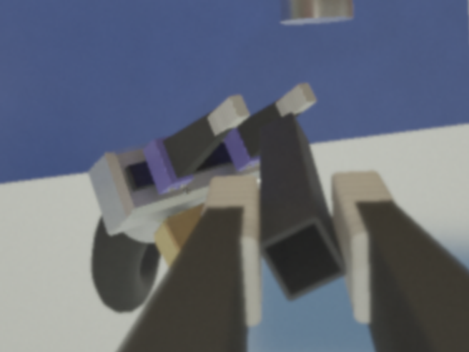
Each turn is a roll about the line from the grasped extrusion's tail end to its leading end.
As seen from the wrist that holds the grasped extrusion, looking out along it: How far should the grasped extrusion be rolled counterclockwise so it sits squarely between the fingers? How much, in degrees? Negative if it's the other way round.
-26
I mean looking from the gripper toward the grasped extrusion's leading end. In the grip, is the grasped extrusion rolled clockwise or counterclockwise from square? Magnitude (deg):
26° counterclockwise
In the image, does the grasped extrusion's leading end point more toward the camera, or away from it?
Away
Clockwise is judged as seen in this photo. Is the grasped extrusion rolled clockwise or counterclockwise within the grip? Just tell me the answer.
Counterclockwise
